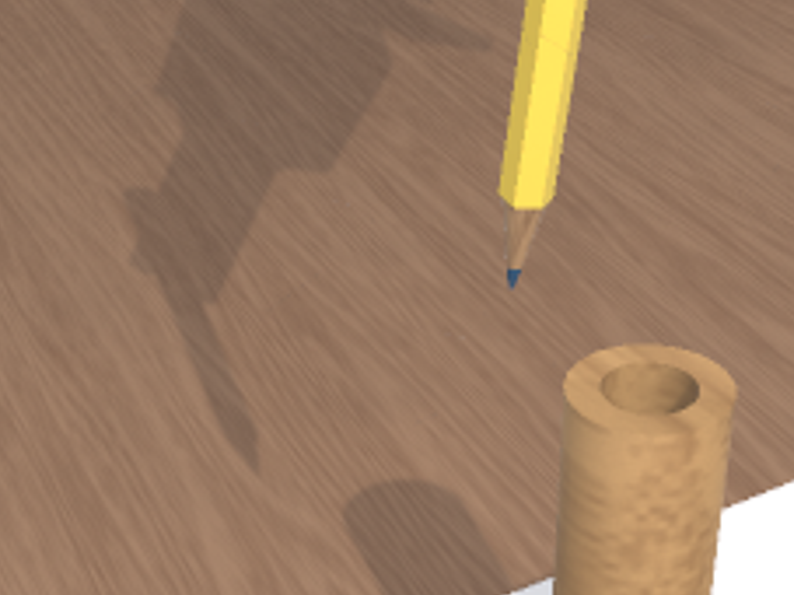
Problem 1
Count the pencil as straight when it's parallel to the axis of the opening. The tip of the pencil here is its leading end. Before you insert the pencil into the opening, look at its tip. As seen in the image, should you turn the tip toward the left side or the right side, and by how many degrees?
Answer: The right side, 6 degrees
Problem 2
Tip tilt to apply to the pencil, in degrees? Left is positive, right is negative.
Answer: -6°
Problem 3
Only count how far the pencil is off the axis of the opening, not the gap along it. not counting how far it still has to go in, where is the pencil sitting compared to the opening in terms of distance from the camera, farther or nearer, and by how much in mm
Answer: nearer, 12.1 mm
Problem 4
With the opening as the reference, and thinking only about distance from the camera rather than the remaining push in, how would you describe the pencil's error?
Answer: Closer to the camera than the target
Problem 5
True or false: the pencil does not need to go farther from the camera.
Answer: False
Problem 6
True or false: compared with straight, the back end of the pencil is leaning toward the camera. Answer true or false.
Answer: true
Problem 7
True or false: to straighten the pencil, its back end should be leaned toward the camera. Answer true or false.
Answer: false
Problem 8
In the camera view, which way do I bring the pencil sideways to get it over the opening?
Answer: To the right
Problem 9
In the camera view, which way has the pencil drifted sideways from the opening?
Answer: To the left
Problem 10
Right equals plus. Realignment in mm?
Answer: 21.1 mm
